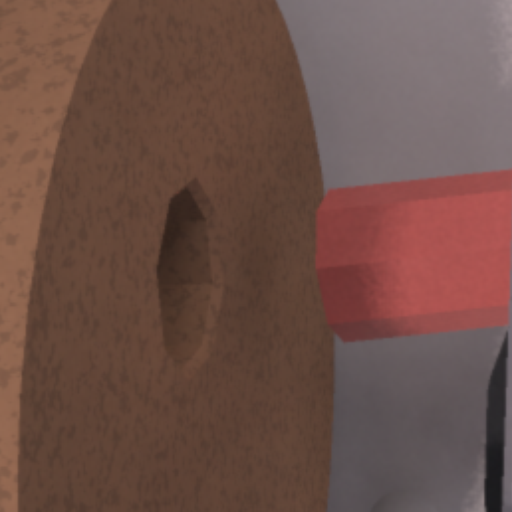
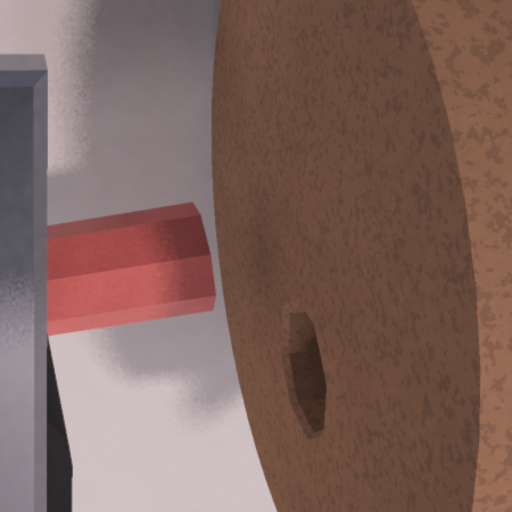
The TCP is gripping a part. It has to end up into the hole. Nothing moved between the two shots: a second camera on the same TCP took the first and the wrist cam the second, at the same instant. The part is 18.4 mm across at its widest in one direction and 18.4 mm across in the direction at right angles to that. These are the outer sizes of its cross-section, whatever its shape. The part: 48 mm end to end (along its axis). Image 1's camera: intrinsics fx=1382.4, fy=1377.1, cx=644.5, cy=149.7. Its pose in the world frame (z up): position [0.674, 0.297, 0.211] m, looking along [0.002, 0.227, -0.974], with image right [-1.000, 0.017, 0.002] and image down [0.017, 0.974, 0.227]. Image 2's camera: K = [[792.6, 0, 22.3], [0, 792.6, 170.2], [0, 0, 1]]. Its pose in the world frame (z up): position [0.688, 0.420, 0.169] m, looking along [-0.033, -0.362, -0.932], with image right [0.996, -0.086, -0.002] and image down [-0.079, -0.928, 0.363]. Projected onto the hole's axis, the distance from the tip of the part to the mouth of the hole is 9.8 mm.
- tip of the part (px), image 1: [336, 265]
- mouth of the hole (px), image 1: [192, 277]
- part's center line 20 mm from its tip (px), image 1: [490, 249]
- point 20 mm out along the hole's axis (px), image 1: [374, 274]
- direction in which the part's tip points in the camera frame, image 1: [-0.99, 0.11, 0.02]
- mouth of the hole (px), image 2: [301, 367]
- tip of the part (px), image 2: [203, 255]
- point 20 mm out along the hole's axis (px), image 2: [171, 376]
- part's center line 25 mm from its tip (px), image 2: [67, 277]
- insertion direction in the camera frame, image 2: [1.00, -0.08, -0.03]
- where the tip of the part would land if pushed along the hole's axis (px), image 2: [257, 251]
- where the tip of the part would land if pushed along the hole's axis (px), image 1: [259, 267]
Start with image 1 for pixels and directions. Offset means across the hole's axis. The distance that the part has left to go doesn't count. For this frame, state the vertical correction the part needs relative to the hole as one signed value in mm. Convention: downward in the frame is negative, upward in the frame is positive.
-1 mm
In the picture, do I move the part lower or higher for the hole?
Move it lower in the picture.
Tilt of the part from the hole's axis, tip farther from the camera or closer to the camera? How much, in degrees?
farther, 2°
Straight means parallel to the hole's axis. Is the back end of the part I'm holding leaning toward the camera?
Yes.
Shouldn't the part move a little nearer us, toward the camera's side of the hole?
Yes
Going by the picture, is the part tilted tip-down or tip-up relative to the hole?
tip-down
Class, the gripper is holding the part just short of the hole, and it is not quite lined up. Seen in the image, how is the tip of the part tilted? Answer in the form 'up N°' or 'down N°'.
down 5°
